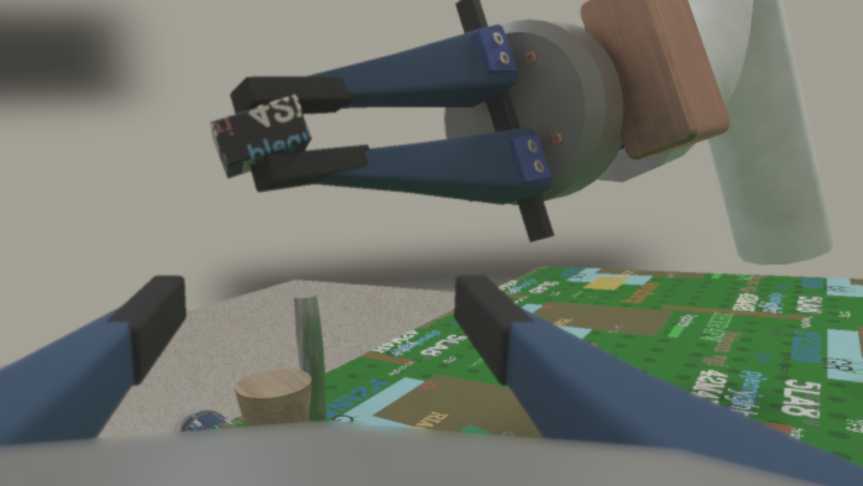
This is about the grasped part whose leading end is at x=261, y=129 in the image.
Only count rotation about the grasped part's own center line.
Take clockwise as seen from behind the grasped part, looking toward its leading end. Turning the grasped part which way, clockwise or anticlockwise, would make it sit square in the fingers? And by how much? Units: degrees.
anticlockwise, 5°
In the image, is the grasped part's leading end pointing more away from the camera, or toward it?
toward
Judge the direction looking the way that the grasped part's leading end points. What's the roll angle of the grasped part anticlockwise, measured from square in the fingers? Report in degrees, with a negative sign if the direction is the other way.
-5
